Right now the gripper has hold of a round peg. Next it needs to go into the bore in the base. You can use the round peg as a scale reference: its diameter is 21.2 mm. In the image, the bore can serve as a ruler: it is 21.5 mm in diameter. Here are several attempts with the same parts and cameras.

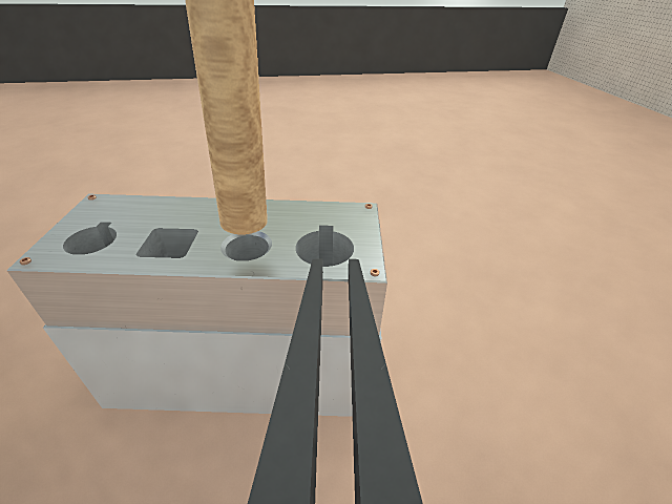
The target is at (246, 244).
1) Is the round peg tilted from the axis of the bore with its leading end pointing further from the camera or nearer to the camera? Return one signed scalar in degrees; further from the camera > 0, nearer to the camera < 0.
0

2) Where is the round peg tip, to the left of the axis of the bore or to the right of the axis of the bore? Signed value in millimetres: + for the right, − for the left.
0.5

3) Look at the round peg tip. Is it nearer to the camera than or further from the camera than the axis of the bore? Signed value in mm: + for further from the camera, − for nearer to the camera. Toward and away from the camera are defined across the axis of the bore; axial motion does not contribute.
-5.6

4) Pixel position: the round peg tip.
(244, 221)

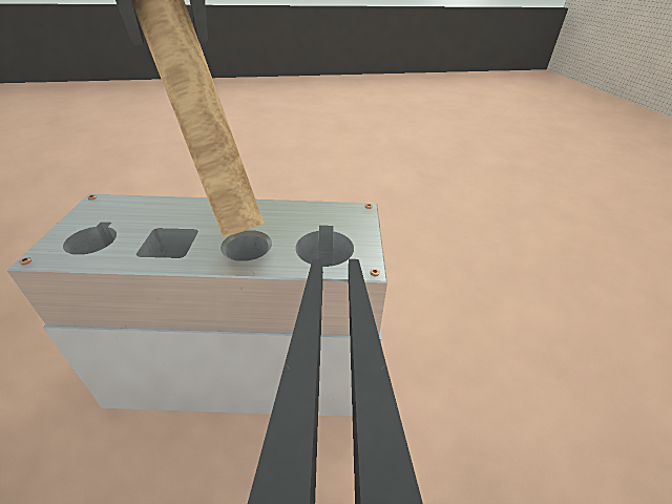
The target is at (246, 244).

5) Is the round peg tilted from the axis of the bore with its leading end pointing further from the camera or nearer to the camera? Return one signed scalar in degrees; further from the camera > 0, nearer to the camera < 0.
-30

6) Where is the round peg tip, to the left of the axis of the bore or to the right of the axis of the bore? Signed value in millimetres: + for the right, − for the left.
-0.3

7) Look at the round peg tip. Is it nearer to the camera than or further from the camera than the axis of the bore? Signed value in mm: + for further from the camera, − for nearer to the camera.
2.9

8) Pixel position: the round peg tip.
(243, 229)

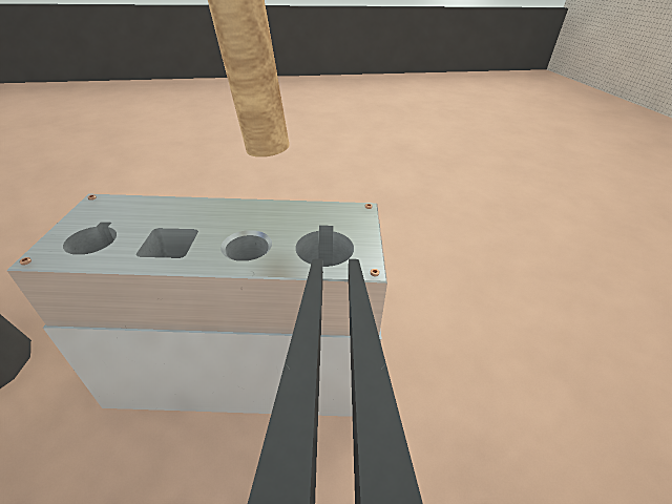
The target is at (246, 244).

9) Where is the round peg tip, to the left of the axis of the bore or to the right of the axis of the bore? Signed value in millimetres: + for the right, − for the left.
16.2

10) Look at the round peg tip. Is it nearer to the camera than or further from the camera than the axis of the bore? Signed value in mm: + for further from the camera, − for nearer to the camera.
23.3

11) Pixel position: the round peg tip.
(267, 147)

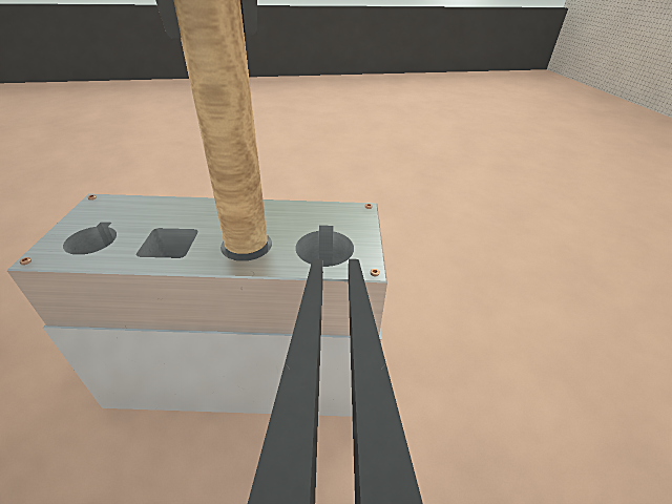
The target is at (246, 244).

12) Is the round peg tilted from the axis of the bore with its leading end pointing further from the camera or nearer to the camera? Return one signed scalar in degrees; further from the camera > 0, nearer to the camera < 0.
0

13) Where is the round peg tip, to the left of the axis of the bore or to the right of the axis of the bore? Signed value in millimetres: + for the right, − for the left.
0.0

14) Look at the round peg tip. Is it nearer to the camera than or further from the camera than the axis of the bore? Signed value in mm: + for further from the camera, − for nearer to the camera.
0.0

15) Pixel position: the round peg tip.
(245, 240)

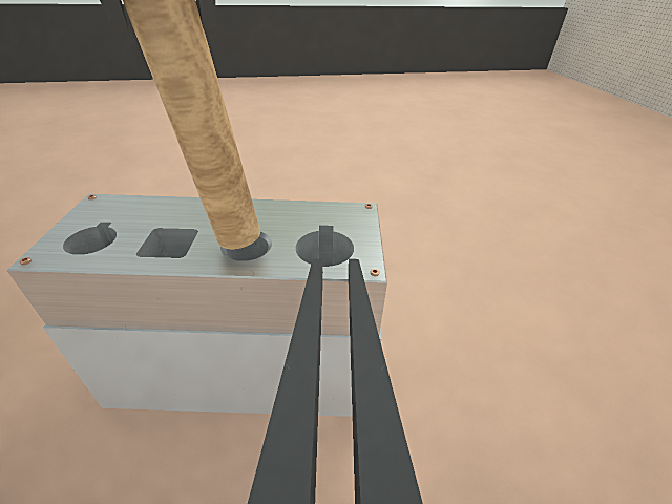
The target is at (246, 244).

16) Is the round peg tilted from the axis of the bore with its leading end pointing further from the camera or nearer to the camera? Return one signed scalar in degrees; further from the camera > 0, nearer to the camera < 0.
1

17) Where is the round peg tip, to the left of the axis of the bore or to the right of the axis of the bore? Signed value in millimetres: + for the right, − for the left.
-2.8

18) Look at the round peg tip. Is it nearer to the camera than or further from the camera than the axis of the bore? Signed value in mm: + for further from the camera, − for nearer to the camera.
-0.5

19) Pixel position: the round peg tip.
(239, 234)

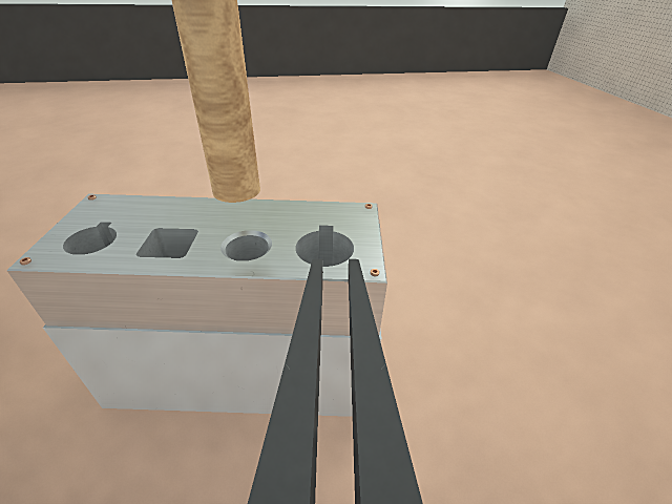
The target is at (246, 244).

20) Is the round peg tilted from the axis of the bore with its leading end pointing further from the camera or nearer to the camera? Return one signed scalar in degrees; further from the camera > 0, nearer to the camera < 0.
-2

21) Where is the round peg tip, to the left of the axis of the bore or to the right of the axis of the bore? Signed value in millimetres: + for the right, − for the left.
-0.5

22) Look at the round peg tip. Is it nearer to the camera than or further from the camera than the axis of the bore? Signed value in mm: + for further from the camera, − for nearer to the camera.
2.5

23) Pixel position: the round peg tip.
(236, 190)

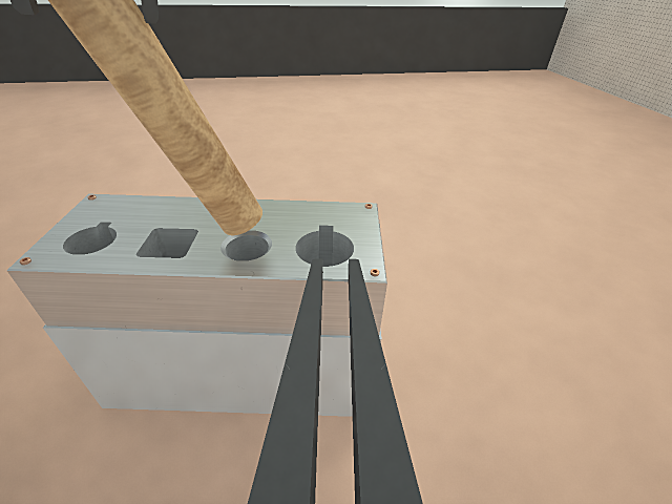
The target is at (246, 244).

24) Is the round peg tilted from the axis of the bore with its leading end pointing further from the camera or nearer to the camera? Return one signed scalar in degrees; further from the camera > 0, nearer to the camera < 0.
3

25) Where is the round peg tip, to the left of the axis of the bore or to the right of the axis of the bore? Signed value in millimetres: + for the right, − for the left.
0.0

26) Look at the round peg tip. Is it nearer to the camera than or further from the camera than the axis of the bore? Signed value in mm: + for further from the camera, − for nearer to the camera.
2.0

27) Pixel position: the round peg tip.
(242, 219)

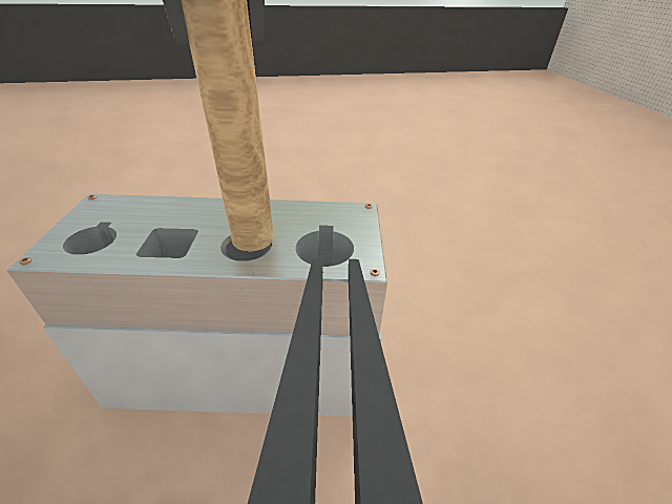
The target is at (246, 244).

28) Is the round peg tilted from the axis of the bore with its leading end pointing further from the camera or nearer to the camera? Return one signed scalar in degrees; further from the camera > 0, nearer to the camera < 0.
2

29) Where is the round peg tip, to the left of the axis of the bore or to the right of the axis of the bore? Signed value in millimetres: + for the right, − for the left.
3.7

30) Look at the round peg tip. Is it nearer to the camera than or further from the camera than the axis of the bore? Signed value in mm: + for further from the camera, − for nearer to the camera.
4.0

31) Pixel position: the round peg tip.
(253, 237)
